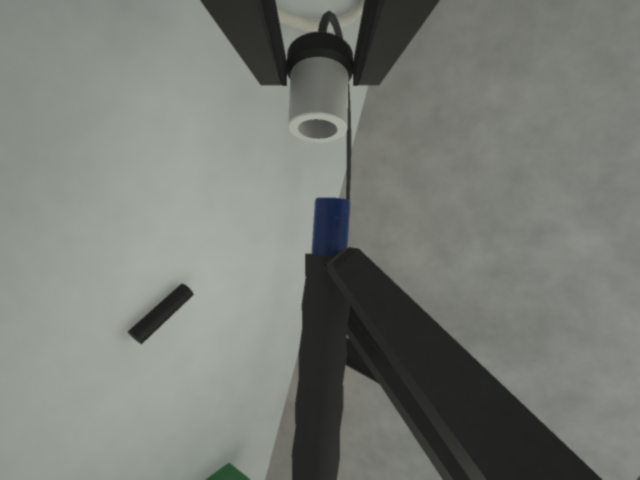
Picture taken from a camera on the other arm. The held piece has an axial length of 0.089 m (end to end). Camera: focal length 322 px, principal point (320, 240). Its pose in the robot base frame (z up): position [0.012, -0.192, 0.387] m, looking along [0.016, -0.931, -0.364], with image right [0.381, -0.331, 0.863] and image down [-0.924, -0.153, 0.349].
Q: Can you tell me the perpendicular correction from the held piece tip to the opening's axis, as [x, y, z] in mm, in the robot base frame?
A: [-1.9, 2.4, -4.8]
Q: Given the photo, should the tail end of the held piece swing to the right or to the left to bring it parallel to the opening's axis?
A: right
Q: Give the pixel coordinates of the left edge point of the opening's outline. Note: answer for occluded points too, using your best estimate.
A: (297, 129)
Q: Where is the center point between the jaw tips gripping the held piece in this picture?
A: (326, 259)
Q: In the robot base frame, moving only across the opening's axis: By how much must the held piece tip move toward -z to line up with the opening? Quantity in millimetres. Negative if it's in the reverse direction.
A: +4.8
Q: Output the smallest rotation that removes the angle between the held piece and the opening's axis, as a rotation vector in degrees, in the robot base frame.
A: [-3, 5, -7]
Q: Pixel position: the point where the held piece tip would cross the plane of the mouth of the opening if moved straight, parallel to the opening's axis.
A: (334, 130)
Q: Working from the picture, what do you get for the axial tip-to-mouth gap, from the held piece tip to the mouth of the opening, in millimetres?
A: 23.4 mm
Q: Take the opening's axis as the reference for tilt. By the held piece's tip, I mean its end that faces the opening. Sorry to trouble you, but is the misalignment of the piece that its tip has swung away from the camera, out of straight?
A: No
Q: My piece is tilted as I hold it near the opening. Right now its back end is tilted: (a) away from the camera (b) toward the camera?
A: a
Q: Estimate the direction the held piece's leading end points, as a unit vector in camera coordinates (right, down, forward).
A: [0.07, -1.00, 0.00]
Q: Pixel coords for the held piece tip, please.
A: (332, 199)
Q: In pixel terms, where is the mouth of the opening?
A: (317, 129)
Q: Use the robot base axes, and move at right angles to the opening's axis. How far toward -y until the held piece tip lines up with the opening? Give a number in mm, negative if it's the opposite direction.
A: -2.4
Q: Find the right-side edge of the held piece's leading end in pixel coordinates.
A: (349, 200)
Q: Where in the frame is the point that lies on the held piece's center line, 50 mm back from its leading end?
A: (322, 356)
